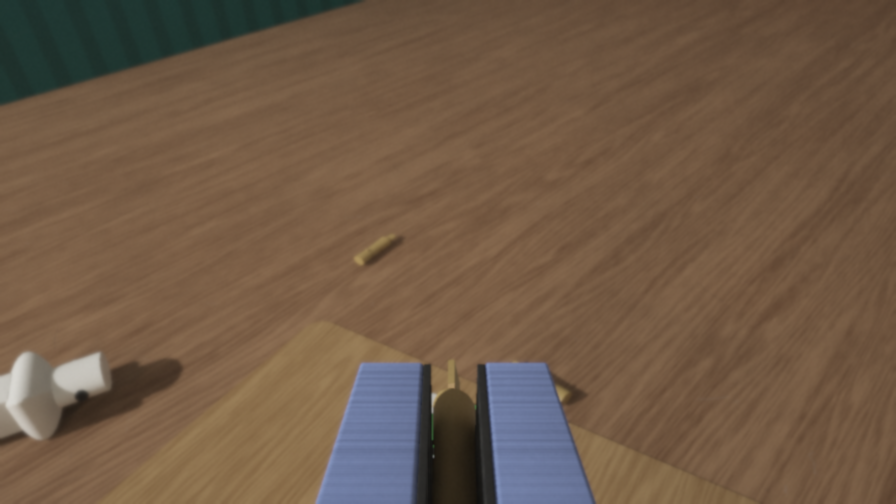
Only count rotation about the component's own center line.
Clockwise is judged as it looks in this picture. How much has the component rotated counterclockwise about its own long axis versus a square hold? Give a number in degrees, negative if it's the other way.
11
